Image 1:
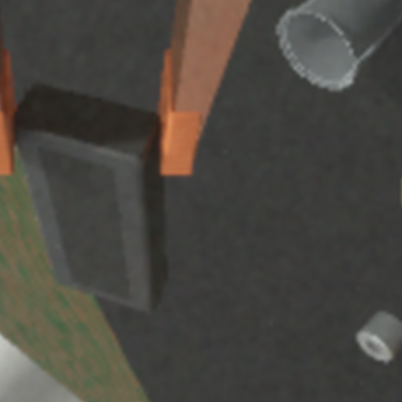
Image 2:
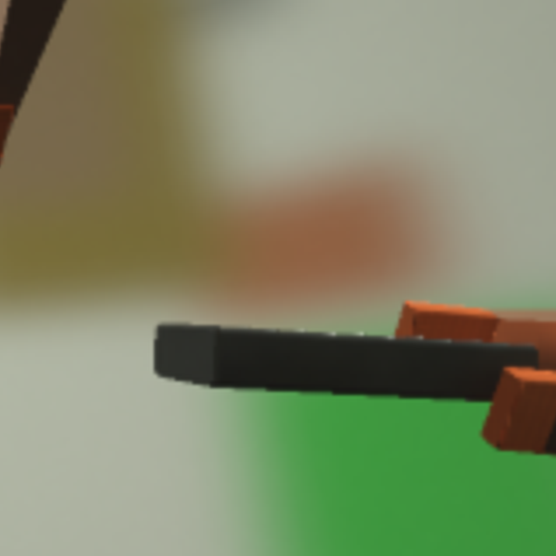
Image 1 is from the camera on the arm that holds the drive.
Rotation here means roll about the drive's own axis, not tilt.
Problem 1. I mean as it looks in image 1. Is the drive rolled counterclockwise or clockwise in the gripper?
clockwise
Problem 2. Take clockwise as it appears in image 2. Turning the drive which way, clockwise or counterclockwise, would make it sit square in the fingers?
clockwise
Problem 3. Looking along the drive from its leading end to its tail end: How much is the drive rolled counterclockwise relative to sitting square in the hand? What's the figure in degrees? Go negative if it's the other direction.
22
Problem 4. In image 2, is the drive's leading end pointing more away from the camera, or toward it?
toward
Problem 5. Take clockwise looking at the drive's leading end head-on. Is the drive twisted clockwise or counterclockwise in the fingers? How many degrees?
counterclockwise, 22°
